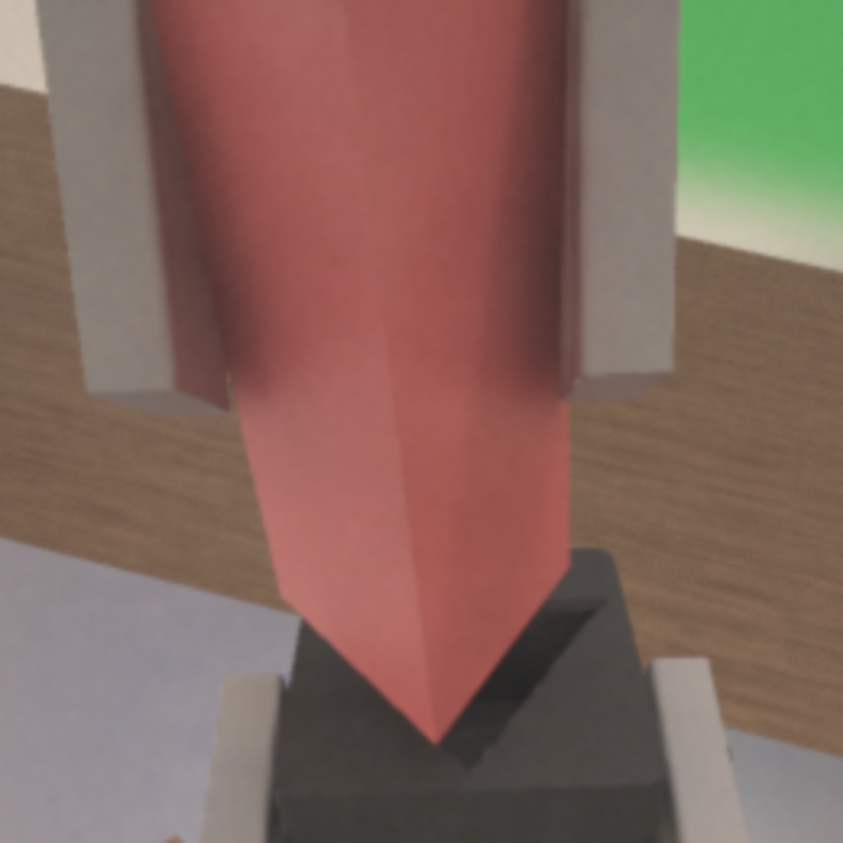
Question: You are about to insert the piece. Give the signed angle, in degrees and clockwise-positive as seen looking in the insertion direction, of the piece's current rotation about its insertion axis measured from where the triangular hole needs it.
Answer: -3°
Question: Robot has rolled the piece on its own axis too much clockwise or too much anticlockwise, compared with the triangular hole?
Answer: anticlockwise
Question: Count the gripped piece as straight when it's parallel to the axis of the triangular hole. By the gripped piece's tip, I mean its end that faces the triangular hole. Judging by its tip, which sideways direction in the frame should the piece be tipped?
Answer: Left
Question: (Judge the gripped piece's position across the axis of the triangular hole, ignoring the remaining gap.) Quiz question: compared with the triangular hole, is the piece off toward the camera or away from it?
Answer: Toward it
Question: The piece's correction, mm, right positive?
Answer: 4 mm
